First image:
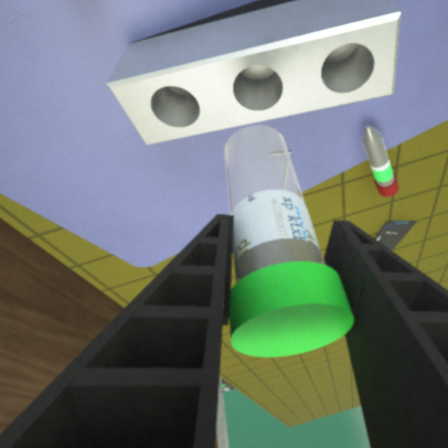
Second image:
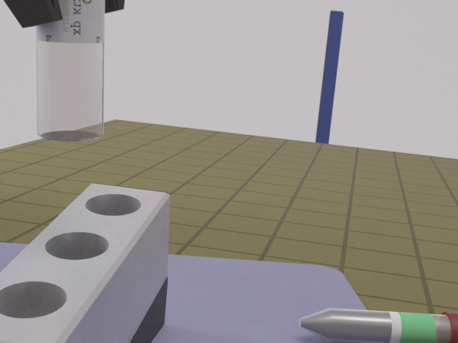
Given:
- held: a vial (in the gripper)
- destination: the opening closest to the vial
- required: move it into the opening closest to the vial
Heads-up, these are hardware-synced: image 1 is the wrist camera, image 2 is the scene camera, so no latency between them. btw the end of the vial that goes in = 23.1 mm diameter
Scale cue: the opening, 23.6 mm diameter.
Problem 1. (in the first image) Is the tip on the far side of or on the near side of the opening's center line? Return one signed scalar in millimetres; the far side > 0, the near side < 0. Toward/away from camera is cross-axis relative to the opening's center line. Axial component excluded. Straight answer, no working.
-0.9
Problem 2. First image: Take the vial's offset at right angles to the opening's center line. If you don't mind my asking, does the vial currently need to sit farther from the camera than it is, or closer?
farther
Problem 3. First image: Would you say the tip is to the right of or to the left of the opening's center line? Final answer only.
Left
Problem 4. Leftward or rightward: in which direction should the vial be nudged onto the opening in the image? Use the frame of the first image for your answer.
Rightward
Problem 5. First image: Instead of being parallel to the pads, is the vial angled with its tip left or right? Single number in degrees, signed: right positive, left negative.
-6.4
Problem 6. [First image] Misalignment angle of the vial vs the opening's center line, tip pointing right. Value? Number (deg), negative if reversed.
-6.5
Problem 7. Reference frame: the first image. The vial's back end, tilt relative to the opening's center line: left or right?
Right
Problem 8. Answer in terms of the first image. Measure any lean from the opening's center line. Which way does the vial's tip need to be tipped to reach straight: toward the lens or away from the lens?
Toward the lens, by 3.6°.
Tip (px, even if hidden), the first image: [255, 150]
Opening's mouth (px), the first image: [257, 89]
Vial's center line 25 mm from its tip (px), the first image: [264, 197]
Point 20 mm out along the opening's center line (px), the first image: [258, 114]
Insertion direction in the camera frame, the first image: [-0.03, -0.74, 0.67]
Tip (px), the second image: [70, 135]
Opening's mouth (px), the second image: [77, 245]
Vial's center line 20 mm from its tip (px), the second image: [70, 79]
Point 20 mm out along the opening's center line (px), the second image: [76, 196]
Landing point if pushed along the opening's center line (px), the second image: [72, 246]
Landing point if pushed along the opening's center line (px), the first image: [253, 87]
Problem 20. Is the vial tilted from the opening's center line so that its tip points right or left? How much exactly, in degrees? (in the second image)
0.8 deg left
